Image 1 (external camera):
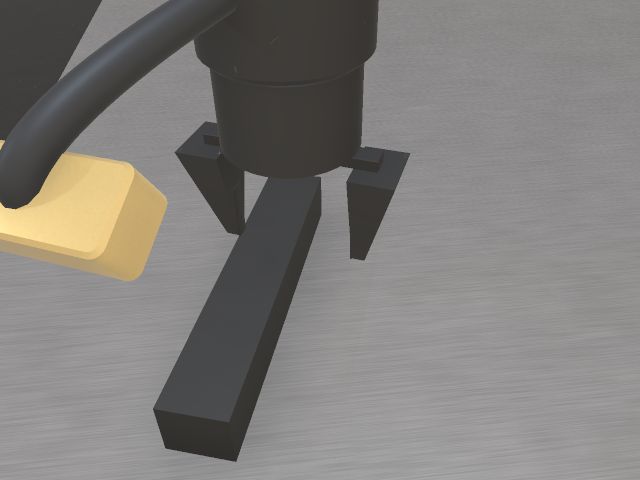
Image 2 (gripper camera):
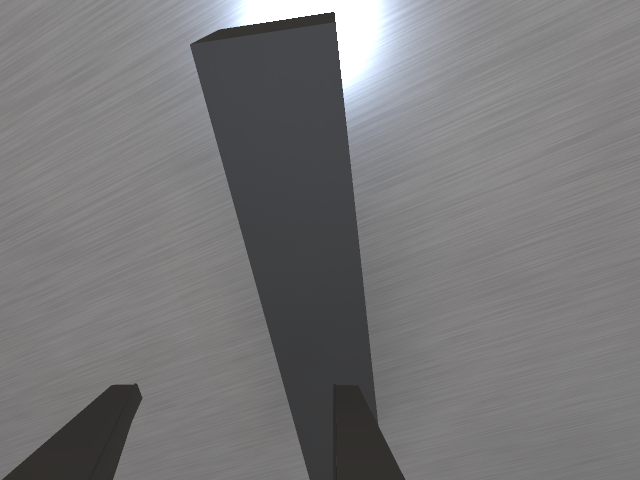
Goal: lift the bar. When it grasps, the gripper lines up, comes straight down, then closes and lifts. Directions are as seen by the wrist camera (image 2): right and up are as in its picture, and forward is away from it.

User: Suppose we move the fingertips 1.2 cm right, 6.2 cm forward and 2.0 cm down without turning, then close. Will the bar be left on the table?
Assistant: Yes

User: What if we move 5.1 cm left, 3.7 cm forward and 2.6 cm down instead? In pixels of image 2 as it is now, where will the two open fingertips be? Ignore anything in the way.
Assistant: (51, 423) and (201, 424)

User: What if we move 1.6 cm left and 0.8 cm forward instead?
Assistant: (100, 382) and (282, 382)

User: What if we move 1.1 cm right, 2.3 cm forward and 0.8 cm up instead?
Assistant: (195, 346) and (359, 346)
